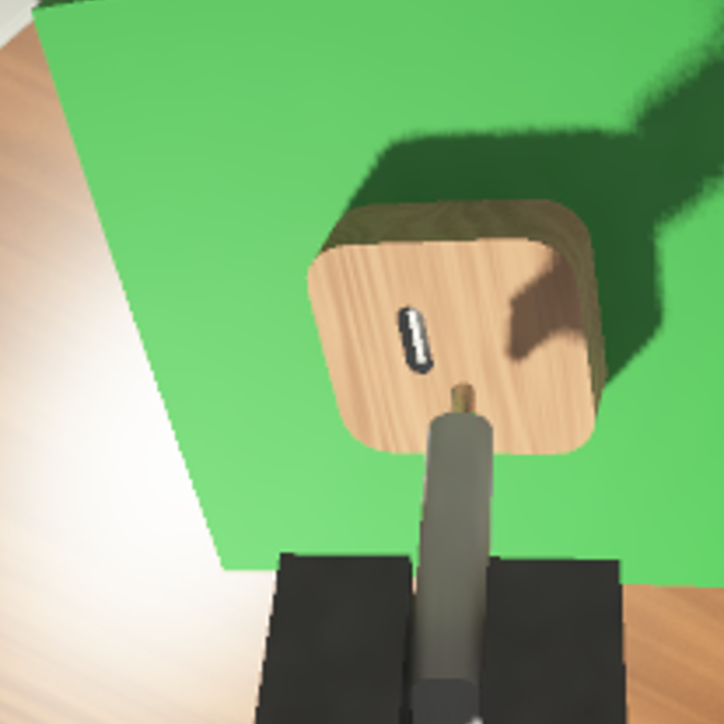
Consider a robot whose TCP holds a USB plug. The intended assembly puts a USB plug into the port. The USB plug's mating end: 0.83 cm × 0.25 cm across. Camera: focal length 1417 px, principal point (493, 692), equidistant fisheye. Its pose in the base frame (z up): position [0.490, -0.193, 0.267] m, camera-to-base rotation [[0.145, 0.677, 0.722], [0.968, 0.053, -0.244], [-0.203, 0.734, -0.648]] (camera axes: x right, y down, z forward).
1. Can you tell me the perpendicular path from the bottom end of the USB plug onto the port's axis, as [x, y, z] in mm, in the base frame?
[-4.7, -6.3, 0.0]

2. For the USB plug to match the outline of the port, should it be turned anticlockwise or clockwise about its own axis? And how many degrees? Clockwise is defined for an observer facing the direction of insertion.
9° anticlockwise

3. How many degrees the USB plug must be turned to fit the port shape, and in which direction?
9° counterclockwise

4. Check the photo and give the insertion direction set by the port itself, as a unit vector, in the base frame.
[0.00, 0.00, -1.00]

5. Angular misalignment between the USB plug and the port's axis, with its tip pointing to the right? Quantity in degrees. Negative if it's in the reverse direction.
-11

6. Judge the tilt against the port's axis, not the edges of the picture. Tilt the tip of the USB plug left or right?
Right

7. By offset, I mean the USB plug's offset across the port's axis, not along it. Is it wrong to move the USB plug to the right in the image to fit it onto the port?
Yes

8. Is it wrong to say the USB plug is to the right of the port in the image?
No

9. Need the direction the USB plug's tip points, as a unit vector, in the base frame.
[-0.11, -0.17, -0.98]

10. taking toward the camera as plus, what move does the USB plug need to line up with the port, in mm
+1 mm

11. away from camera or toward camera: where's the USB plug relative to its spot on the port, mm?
away from camera, 1 mm

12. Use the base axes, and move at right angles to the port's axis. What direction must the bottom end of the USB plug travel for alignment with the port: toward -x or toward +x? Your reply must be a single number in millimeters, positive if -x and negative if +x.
5

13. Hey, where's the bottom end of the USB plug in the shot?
(463, 410)

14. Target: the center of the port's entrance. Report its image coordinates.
(414, 340)

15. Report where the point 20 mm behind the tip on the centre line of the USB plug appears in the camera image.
(455, 549)

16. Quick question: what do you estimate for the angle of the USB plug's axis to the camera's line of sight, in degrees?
42

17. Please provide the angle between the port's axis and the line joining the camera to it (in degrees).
37

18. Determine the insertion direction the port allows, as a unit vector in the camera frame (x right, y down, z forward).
[0.20, -0.73, 0.65]

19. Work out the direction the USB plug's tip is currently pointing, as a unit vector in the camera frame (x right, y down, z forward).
[0.02, -0.80, 0.59]

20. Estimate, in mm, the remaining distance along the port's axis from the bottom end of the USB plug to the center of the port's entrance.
7 mm

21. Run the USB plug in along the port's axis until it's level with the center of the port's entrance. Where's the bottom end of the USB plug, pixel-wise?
(476, 375)
